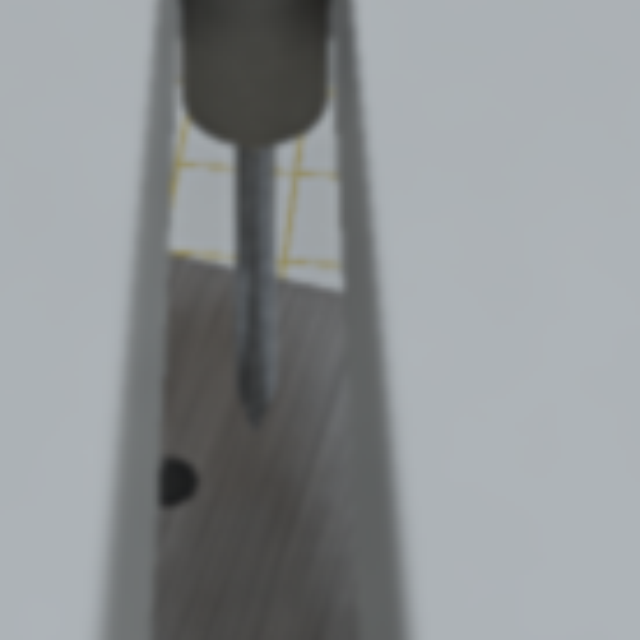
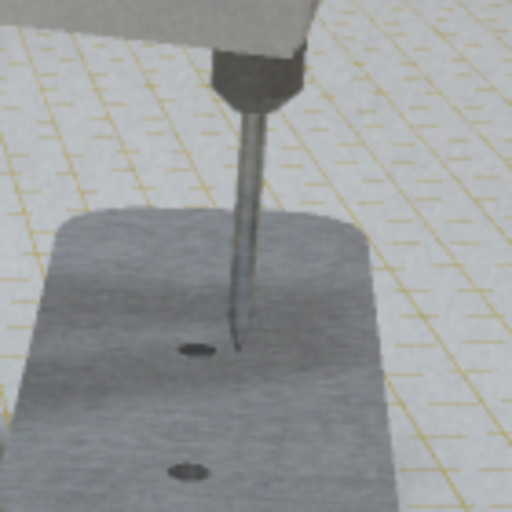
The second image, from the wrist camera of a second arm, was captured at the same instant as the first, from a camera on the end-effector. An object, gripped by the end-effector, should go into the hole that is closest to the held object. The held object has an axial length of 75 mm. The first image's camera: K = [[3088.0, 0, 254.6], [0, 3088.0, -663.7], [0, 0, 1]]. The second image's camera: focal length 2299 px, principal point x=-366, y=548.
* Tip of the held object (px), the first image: x=255, y=429
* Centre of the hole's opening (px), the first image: x=167, y=481
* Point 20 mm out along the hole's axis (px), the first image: x=163, y=238
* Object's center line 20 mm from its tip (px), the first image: x=255, y=185
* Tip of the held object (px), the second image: x=237, y=352
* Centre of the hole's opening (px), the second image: x=197, y=350
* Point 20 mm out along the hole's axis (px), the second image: x=209, y=159
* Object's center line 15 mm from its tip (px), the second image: x=248, y=207
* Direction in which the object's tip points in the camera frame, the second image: [0.05, 0.89, 0.45]
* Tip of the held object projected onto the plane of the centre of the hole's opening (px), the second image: x=236, y=368
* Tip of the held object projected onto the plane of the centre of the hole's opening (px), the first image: x=255, y=448
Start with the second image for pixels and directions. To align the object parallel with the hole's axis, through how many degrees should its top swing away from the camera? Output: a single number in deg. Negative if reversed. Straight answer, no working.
0
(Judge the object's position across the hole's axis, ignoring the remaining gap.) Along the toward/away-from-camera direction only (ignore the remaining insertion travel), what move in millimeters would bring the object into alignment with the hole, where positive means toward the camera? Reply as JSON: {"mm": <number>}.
{"mm": -4.3}
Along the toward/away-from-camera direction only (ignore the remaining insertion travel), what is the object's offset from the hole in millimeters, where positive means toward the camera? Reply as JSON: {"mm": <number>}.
{"mm": 4.3}
